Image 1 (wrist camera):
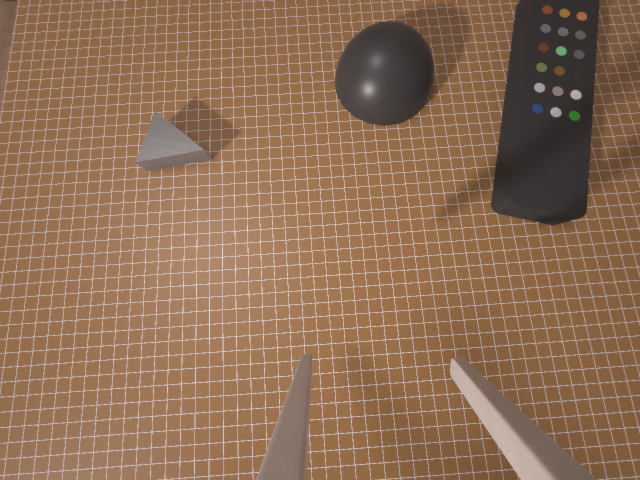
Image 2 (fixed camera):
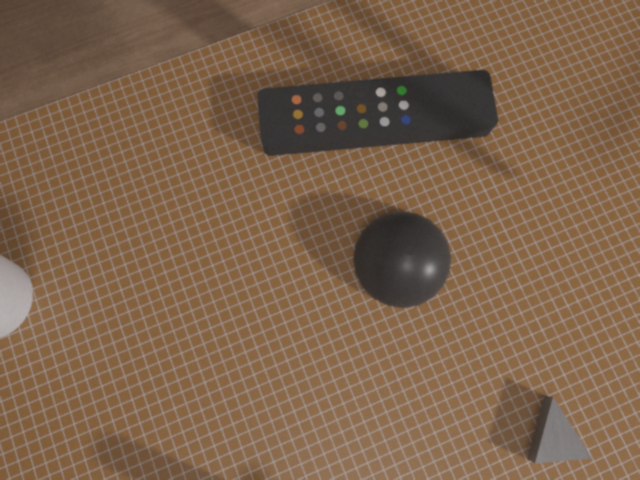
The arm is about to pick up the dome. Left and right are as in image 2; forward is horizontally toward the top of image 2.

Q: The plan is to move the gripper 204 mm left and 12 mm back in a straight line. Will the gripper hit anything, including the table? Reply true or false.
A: false
